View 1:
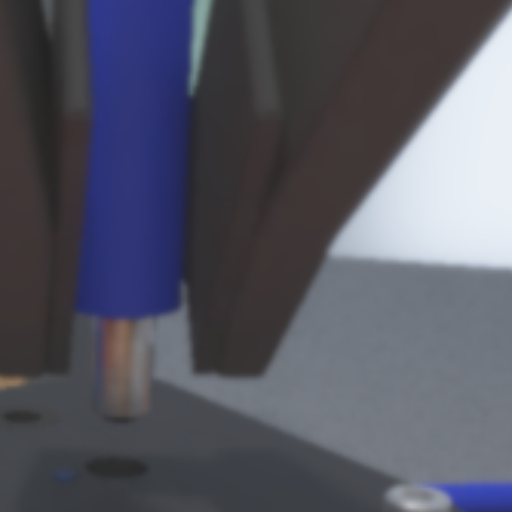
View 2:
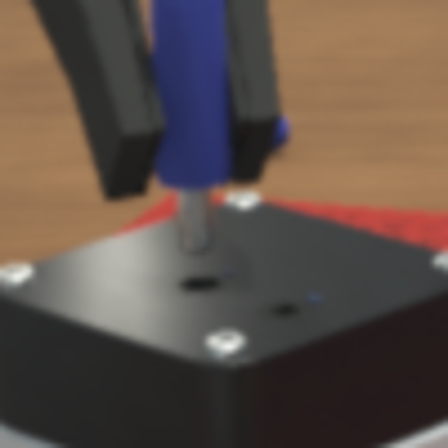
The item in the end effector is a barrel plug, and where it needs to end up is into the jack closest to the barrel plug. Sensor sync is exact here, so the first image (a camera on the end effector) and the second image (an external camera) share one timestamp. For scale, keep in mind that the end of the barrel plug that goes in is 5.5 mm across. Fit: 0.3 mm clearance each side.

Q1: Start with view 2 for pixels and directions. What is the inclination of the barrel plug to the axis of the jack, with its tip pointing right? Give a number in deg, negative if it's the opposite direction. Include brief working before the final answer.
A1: Tip at (197, 249)
30 mm back along its center line: (189, 56)
If it were straight, that would be at (189, 56)
The difference has a component of 0.1 px left
At about 6.71 px/mm, that's 0.1 / 6.71 = 0.0 mm
Its rear end leans asin(0.0 / 30) = 0° that way
=> 0
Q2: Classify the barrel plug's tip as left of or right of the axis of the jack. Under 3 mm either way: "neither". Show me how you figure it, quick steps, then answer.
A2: Tip at (197, 249), jack at (199, 284)
Gap along the axis ≈ 5.3 mm
Pushed straight in, it lands at (198, 284)
Its miss has a component of 1.3 px left
Scale that way ≈ 6.65 px/mm
Offset = 1.3 / 6.65 = 0.2 mm
=> neither
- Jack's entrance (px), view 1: (116, 468)
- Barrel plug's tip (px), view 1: (119, 416)
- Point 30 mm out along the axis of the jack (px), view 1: (125, 157)
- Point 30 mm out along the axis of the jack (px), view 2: (192, 91)
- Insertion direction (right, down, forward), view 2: [0.03, 0.99, 0.14]
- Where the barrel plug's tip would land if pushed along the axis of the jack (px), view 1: (118, 468)
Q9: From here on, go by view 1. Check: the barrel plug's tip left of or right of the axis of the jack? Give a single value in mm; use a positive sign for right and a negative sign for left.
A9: 0.2
